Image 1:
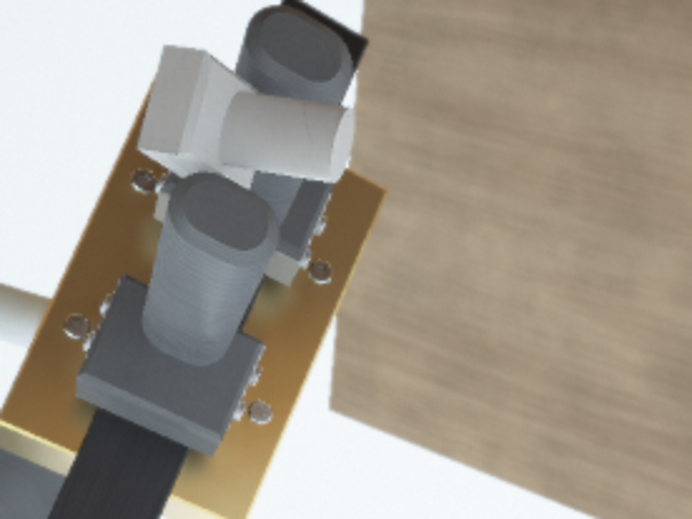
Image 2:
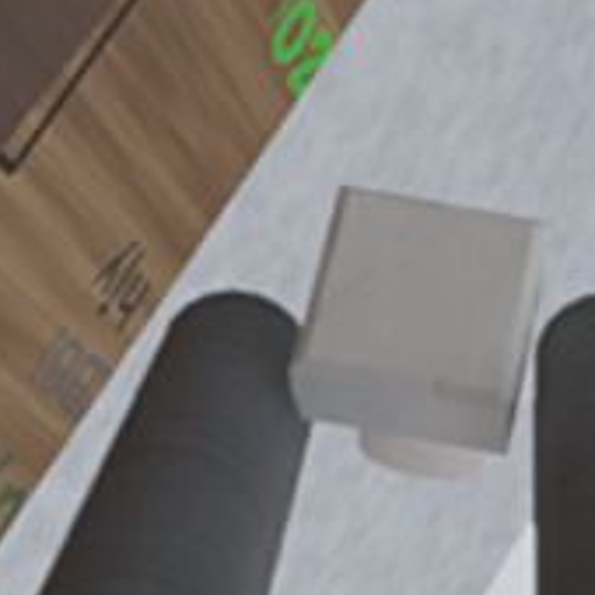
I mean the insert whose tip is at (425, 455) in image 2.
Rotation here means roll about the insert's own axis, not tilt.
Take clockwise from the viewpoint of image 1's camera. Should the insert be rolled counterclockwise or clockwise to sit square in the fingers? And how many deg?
10° clockwise

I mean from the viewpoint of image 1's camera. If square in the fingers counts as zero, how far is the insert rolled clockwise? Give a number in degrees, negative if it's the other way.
-10

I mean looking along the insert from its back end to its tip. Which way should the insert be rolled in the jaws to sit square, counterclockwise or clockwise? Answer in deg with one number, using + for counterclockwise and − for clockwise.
+10

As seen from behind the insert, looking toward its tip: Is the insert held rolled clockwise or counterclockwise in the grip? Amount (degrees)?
10° clockwise

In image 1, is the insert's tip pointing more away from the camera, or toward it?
Toward

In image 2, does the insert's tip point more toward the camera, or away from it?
Away
